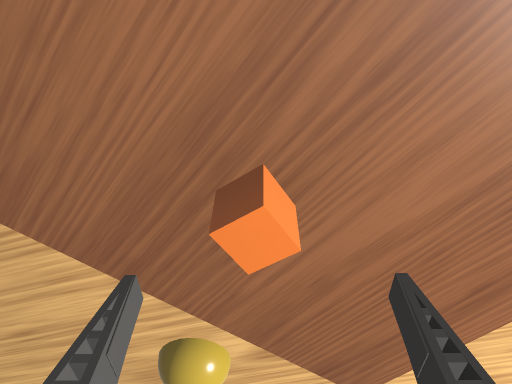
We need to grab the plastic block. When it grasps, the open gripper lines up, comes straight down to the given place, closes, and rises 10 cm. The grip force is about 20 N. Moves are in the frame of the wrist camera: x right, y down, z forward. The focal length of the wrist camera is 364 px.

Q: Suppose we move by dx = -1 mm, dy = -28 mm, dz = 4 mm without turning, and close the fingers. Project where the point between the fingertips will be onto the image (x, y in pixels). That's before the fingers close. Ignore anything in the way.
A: [260, 210]

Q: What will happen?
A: It's held firmly, and lifts cleanly.
